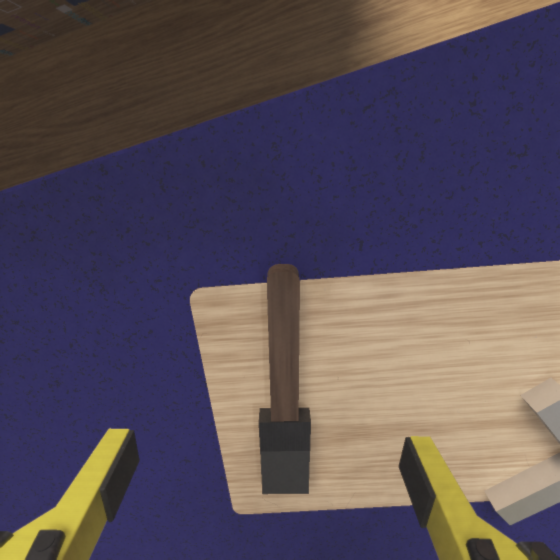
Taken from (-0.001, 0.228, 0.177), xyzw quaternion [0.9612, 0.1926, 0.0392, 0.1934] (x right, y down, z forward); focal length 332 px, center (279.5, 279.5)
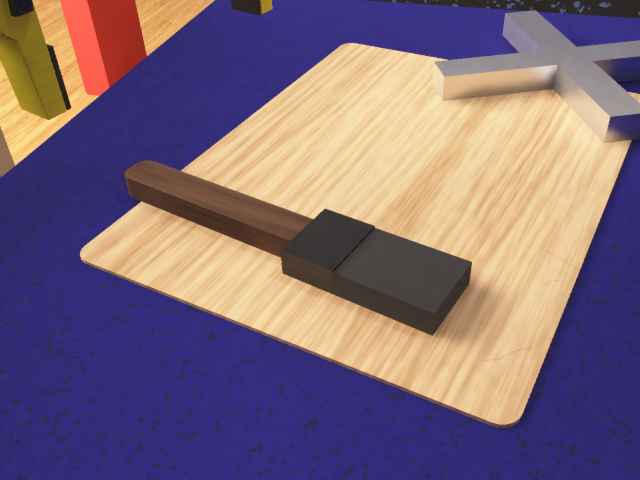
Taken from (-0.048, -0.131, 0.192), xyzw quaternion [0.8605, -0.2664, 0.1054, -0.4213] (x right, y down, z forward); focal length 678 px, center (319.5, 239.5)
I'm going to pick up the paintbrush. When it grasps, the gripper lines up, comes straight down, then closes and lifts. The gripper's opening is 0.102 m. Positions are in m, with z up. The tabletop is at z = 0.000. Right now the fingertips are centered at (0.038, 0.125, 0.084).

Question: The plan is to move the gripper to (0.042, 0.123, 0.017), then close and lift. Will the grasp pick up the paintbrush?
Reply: No.

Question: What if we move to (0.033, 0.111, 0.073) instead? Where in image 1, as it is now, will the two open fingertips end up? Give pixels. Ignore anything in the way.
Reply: (128, 442) and (365, 448)

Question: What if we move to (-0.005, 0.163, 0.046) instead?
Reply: (94, 282) and (331, 289)

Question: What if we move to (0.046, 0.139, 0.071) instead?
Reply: (177, 401) and (425, 407)
